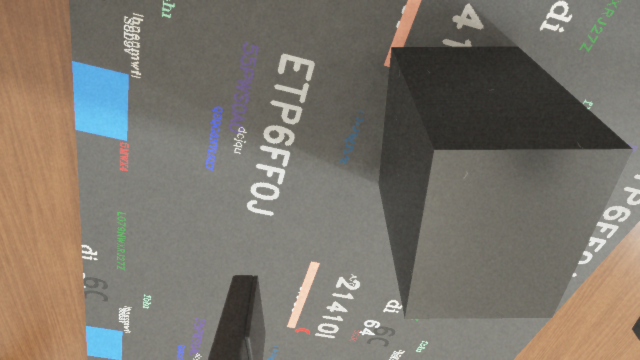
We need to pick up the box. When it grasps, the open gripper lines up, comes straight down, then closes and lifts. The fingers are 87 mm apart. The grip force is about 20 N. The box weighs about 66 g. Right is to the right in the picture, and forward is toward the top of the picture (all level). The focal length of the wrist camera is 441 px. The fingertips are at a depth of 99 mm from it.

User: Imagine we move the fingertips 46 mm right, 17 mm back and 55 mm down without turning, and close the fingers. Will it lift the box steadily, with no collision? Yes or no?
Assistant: No
